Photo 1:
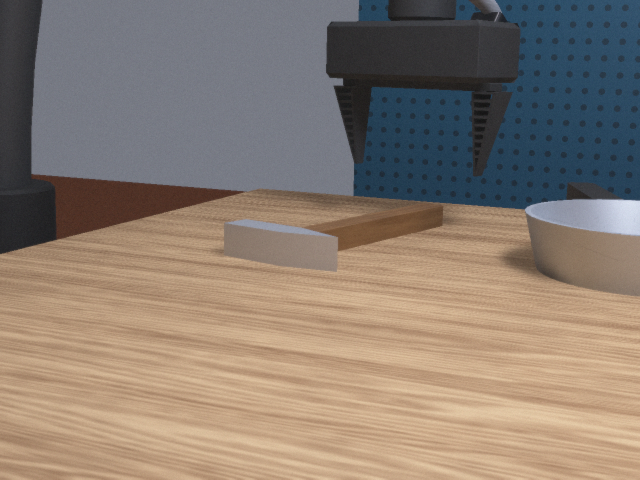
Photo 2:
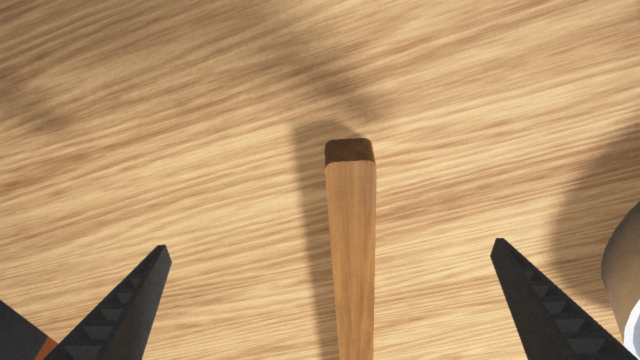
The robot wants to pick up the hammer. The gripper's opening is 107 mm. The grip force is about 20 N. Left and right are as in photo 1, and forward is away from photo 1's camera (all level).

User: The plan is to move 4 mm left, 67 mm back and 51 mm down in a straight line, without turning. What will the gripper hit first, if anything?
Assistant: The table
